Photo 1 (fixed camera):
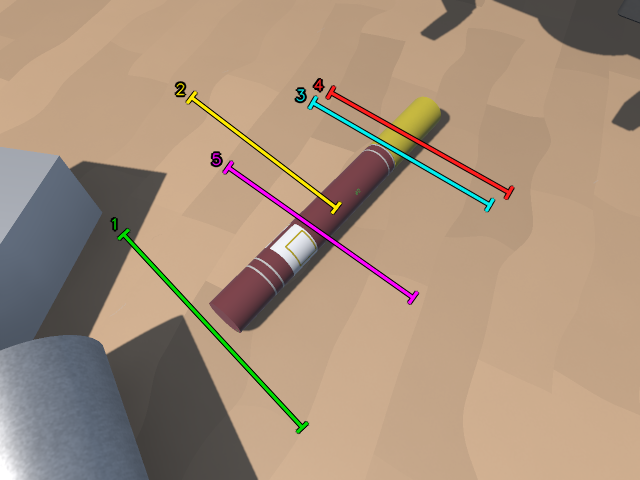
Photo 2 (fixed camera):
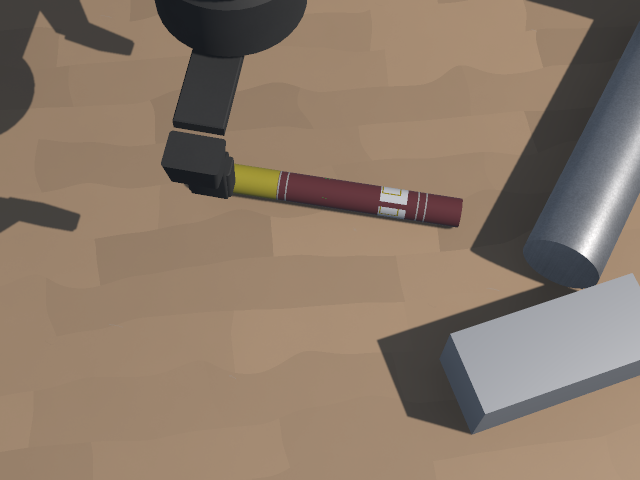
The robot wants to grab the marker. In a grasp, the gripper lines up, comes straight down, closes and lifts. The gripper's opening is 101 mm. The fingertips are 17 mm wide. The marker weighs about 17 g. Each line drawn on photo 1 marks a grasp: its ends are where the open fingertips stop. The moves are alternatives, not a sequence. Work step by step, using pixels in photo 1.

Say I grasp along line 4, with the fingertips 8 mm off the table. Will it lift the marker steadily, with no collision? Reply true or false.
Open fingertips: (330, 92) and (509, 192)
Way in: clear.
The fingers overlap it by 8 mm from their tips.
Width at the pads: 15 mm
Once gripped, the pads press on it about 5° from head-on.
Weight: about 17 g
Center of mass: (341, 198), 50 mm horizontally from the middle of where it's gripped
The pads can hold that.
Answer: true

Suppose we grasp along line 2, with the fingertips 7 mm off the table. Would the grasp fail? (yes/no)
Open fingertips: (191, 97) and (336, 207)
Way in: a finger hits the marker at (323, 209).
Answer: yes

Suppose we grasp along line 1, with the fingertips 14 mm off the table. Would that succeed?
Open fingertips: (123, 234) and (302, 427)
Way in: clear.
The fingers overlap it by 2 mm from their tips.
They meet a corner or a slope.
That's too steep for friction to hold.
Answer: No
